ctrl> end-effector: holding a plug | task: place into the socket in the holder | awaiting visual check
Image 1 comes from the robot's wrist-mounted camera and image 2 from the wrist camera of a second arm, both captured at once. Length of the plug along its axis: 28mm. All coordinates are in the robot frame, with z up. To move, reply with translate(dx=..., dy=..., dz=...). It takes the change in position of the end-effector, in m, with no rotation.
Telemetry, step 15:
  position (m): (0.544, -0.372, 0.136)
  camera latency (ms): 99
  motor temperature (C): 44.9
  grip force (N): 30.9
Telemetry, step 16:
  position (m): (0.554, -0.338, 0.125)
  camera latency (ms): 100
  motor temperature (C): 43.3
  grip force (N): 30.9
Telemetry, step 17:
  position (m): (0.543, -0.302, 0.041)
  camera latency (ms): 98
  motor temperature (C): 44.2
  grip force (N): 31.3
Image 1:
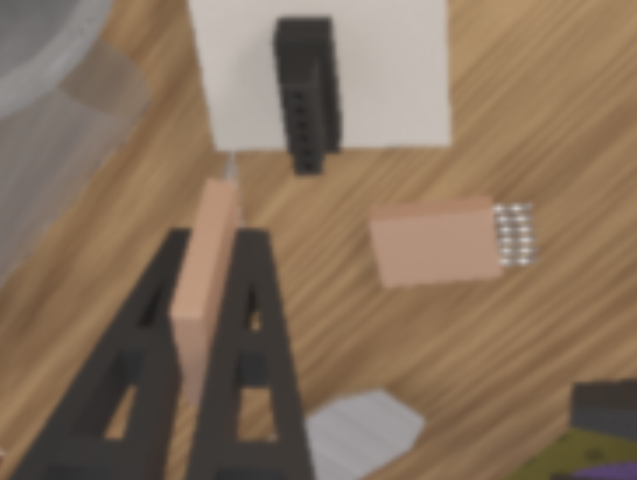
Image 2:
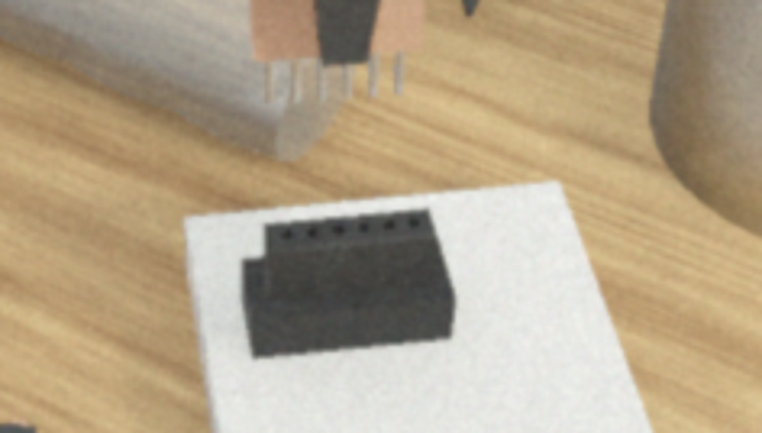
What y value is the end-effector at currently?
-0.302 m
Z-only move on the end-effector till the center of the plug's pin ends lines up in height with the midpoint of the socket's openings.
translate(dx=0.000, dy=0.000, dz=-0.011)
